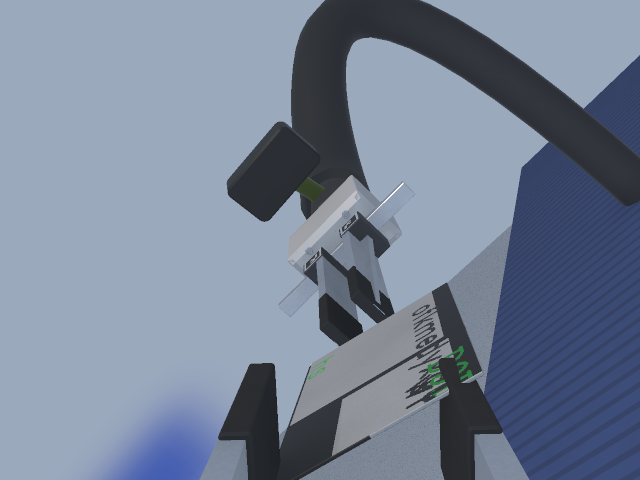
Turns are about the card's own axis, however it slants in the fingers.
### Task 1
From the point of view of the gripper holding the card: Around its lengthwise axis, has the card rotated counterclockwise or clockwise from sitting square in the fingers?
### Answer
counterclockwise

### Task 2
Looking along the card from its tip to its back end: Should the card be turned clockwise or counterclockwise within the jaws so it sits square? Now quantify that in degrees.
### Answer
counterclockwise, 30.6°

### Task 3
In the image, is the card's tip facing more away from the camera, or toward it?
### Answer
away

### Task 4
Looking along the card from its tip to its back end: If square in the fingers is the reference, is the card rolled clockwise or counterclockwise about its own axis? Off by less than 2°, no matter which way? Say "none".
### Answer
clockwise
